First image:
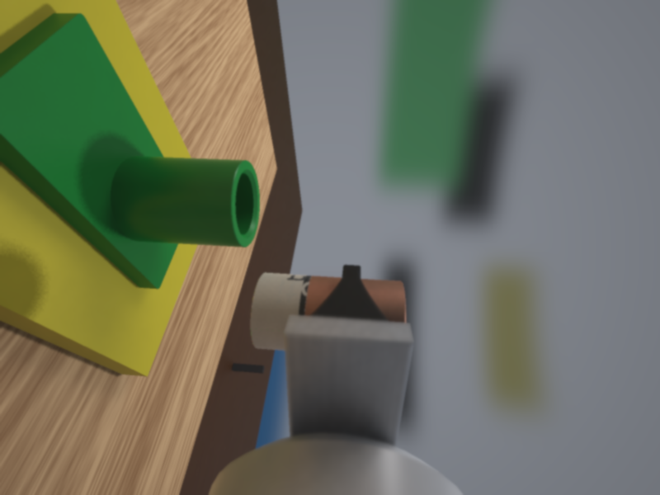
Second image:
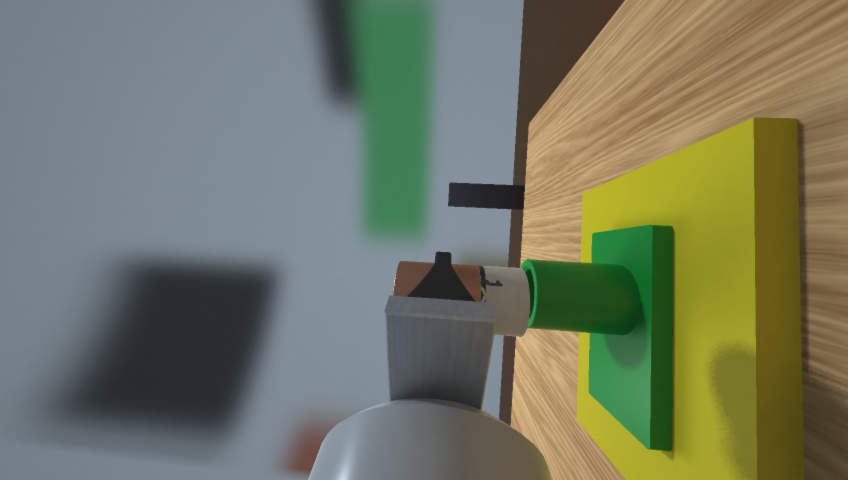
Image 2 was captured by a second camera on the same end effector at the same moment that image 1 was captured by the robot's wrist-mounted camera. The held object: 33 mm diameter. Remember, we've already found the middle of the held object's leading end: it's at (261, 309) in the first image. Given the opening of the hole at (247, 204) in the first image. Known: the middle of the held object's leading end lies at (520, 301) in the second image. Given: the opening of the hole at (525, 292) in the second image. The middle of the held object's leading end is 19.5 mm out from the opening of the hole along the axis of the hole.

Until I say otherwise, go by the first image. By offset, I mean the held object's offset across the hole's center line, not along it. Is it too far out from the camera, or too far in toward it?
Too far in toward the camera, 30.1 mm.
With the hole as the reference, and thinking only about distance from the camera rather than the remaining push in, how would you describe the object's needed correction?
Further from the camera
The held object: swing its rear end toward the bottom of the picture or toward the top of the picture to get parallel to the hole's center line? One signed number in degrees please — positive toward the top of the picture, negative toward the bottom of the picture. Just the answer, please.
0
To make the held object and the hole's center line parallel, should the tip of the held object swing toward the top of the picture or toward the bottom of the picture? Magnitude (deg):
0 deg
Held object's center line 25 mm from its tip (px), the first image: (317, 313)
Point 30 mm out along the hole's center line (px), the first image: (302, 207)
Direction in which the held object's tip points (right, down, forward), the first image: [-1.00, -0.05, 0.07]
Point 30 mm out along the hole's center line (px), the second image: (482, 289)
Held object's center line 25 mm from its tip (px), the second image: (469, 298)
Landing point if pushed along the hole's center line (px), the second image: (561, 304)
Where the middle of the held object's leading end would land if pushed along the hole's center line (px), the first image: (219, 306)
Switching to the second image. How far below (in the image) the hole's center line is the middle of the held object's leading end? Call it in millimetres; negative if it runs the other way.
5.2
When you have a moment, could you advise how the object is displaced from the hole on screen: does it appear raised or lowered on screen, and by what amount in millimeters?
Lowered, 5.2 mm
